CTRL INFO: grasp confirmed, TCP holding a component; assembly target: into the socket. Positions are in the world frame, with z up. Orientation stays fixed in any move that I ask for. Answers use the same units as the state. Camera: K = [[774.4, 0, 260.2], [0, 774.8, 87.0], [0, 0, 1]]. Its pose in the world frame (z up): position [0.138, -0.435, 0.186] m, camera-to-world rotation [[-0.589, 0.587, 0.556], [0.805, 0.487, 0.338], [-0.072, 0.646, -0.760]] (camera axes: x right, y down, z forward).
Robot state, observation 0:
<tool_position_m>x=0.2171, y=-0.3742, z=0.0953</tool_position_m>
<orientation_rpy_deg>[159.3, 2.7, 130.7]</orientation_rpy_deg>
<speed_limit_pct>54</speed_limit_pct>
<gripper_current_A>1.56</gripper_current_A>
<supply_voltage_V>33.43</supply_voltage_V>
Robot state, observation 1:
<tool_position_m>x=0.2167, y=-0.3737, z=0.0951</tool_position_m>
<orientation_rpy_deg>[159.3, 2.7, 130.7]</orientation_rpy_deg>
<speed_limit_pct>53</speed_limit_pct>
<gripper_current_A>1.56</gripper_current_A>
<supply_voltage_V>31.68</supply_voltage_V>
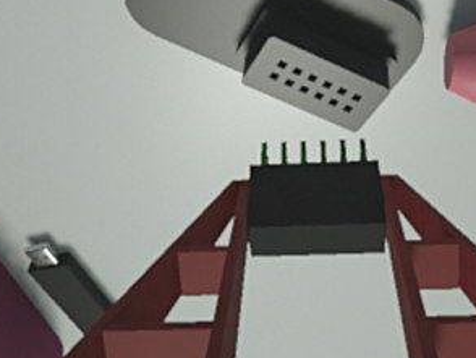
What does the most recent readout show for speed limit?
53%

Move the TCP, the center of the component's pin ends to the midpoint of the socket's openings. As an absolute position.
x=0.2199, y=-0.3711, z=0.0729
